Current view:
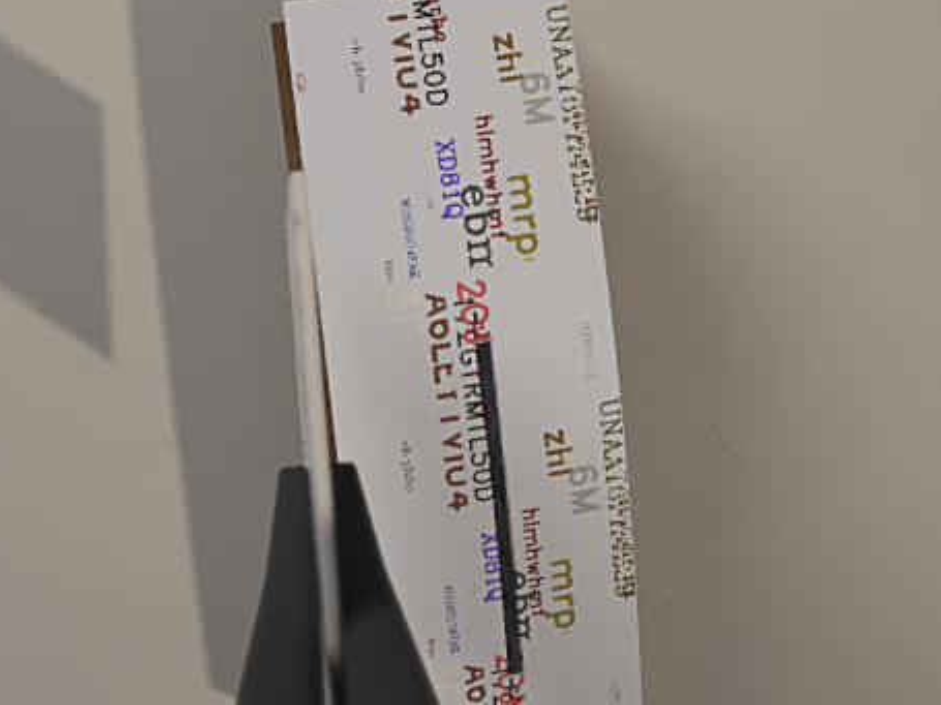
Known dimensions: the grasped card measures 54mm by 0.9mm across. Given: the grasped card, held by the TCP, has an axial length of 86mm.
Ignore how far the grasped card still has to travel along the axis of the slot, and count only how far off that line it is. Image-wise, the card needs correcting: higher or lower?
Lower
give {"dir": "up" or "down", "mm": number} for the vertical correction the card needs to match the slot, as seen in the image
{"dir": "down", "mm": 21.2}
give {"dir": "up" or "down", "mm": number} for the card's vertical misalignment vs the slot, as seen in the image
{"dir": "up", "mm": 21.2}
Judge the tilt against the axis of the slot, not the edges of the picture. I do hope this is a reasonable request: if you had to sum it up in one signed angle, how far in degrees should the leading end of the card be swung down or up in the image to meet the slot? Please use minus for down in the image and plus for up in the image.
+2°
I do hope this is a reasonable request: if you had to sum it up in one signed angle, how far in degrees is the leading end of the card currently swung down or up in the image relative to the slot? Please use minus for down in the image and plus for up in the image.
-2°
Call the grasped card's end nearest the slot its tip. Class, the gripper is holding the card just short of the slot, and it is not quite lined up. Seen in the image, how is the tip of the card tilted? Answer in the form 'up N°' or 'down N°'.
down 2°
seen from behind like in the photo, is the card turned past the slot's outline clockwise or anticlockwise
clockwise
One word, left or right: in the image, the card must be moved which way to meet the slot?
right
